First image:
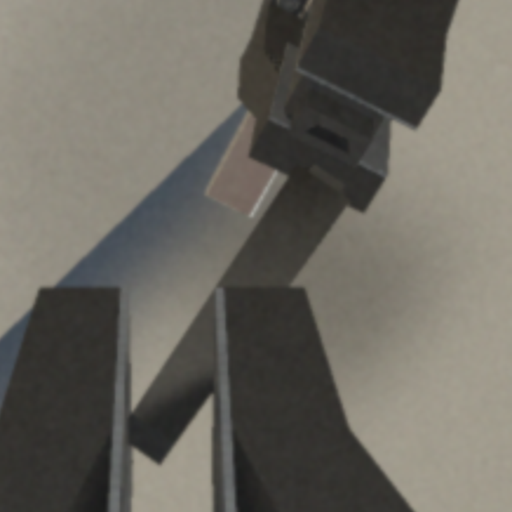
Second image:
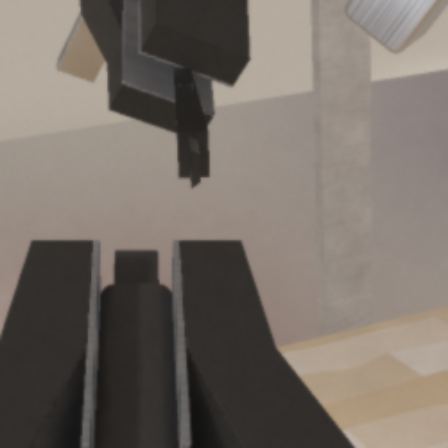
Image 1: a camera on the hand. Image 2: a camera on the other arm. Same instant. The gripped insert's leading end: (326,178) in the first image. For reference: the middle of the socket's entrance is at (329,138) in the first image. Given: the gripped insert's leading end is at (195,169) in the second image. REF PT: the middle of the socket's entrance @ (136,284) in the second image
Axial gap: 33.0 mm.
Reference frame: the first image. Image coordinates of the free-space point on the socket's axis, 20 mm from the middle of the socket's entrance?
(320,199)
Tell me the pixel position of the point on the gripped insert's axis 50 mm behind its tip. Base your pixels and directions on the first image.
(198,363)
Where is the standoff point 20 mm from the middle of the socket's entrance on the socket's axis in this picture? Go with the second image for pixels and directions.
(136,198)
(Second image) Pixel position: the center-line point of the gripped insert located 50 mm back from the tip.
(182,83)
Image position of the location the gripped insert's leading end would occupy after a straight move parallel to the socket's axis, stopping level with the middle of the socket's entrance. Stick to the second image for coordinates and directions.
(207,302)
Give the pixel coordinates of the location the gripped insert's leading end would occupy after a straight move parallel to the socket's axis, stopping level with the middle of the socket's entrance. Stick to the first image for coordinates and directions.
(341,78)
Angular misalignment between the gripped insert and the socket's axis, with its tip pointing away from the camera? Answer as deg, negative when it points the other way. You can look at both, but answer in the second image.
-12
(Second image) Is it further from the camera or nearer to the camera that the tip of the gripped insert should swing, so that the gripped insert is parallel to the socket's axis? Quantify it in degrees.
further, 12°
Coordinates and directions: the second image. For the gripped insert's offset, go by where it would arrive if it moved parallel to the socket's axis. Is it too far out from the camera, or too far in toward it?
Too far out from the camera, 3.6 mm.
